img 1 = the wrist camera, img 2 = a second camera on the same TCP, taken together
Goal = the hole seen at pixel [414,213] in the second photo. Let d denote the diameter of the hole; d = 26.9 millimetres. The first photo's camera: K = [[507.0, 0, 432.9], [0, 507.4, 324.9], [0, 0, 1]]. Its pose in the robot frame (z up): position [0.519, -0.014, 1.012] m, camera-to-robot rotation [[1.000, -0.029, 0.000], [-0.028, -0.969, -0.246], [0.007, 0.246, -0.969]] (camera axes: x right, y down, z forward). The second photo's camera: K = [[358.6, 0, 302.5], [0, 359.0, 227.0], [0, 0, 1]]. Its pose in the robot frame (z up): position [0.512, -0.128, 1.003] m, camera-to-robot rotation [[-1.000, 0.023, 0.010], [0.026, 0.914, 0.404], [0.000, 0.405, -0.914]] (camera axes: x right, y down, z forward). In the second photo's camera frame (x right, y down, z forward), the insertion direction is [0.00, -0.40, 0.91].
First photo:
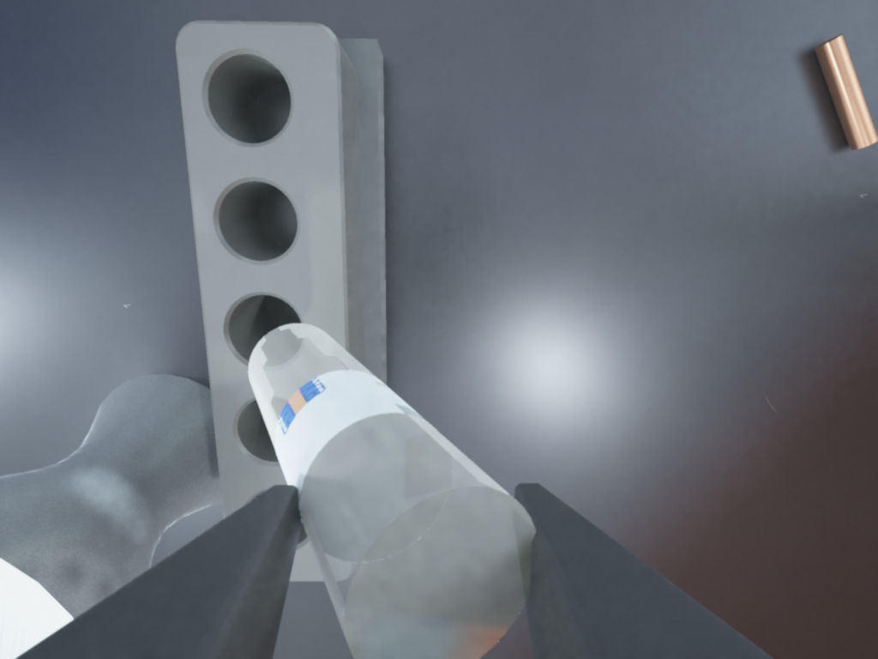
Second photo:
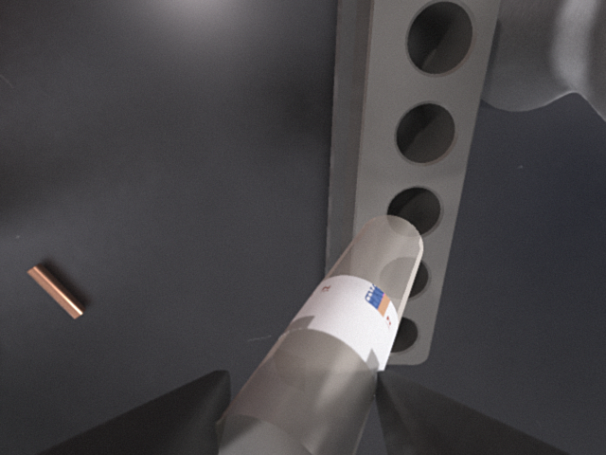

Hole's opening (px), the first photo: (264, 332)
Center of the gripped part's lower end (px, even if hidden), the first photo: (295, 366)
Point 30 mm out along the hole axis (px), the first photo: (233, 358)
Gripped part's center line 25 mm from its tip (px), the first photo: (314, 394)
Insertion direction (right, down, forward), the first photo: [-0.01, -0.25, 0.97]
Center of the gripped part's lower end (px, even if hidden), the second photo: (390, 244)
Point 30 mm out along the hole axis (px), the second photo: (434, 239)
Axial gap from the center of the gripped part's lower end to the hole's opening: 35.9 mm
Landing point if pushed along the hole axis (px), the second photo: (374, 212)
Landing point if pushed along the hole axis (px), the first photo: (321, 334)
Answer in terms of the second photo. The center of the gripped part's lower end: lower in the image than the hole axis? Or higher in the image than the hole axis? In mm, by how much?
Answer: 0.9 mm higher
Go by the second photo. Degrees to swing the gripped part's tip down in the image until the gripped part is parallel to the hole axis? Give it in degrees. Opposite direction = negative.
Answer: 1.2
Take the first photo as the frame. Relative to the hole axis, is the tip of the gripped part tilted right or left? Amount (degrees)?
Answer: 25.1° left
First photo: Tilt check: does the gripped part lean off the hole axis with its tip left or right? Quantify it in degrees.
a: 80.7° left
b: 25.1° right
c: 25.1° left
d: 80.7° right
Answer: c
